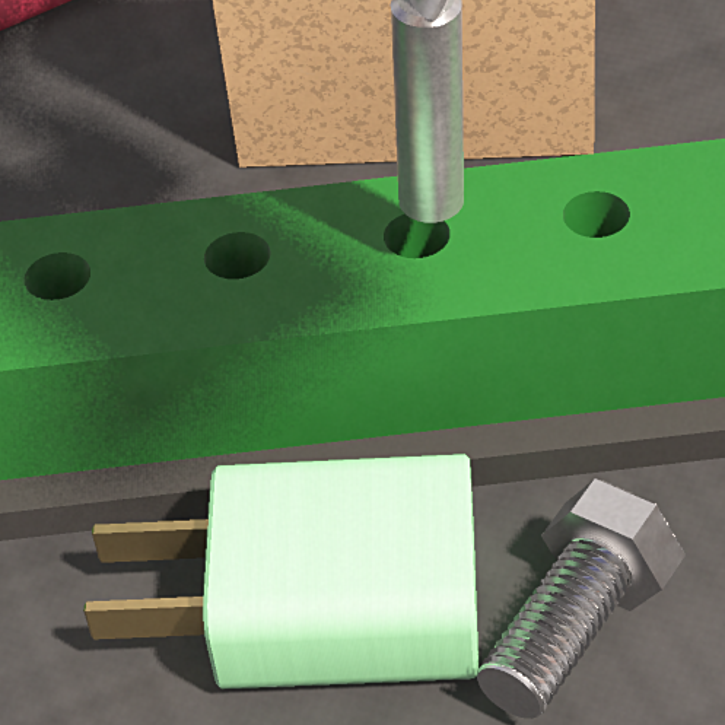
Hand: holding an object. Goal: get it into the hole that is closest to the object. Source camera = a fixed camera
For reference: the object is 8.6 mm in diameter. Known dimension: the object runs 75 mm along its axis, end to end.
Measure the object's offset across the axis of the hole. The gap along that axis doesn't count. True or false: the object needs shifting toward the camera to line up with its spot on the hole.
False
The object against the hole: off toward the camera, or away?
toward the camera
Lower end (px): (431, 204)
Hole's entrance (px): (416, 234)
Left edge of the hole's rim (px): (383, 237)
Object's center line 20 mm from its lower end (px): (428, 86)
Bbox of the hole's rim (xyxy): [383, 211, 450, 258]
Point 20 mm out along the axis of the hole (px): (407, 122)
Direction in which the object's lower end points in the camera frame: [0.04, 0.64, 0.77]
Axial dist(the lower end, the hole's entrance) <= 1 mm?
No
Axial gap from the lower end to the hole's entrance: 8.6 mm
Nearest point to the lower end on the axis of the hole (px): (413, 188)
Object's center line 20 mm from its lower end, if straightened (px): (422, 87)
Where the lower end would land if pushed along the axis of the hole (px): (434, 251)
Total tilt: 2°
